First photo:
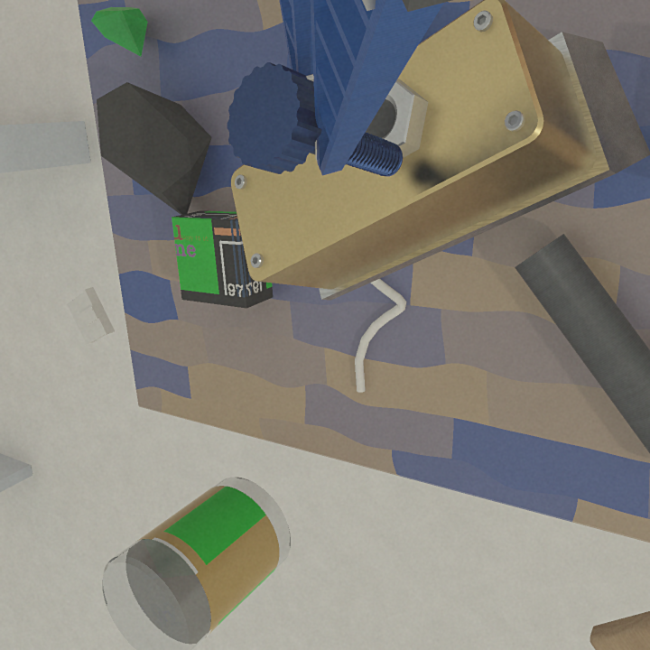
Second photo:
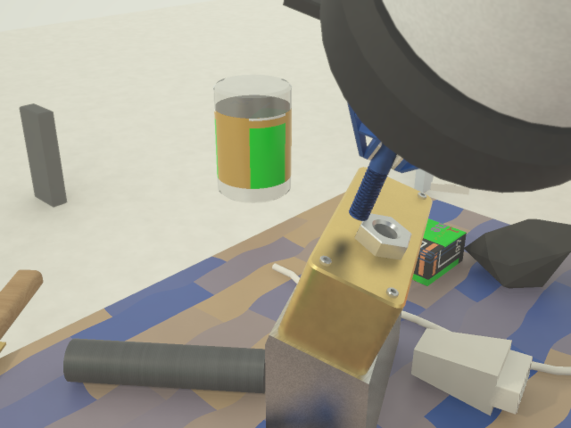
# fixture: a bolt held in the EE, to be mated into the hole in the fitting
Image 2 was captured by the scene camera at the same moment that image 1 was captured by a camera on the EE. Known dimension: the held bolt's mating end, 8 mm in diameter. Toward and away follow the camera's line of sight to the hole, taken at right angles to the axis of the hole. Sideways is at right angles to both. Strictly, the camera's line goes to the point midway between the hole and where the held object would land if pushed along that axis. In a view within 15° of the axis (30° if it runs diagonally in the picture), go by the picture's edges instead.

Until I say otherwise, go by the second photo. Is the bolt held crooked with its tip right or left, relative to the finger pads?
Right
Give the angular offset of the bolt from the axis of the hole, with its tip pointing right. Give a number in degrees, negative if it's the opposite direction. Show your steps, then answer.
Tip at [358, 215]
20 mm back along its center line: [378, 170]
If it were straight, that would be at [379, 170]
The difference has a component of 1.0 px left
At about 2.81 px/mm, that's 1.0 / 2.81 = 0.4 mm
Its tail end leans asin(0.4 / 20) = 1° that way, so its tip points right
Answer: 1
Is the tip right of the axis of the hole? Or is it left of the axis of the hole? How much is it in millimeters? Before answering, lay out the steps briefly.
Tip at [358, 215], hole at [386, 229]
Gap along the axis ≈ 0.5 mm
Pushed straight in, it lands at [357, 216]
Its miss has a component of 31.8 px left
Scale that way ≈ 2.71 px/mm
Offset = 31.8 / 2.71 = 11.7 mm
Answer: 11.7 mm left
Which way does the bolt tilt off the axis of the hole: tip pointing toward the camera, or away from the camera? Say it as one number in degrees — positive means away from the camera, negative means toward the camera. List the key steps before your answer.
Tip at [358, 215]
20 mm back along its center line: [378, 170]
If it were straight, that would be at [379, 170]
The difference has a component of 0.2 px away from the camera
At about 1.15 px/mm, that's 0.2 / 1.15 = 0.2 mm
Its tail end leans asin(0.2 / 20) = 1° that way, so its tip points toward the camera
Answer: -1
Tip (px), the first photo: [389, 160]
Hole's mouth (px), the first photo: [376, 117]
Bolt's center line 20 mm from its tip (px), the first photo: [335, 141]
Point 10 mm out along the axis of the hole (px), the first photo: [350, 106]
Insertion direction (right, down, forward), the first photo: [0.65, 0.03, 0.76]
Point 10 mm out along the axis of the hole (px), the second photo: [397, 207]
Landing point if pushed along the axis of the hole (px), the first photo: [390, 160]
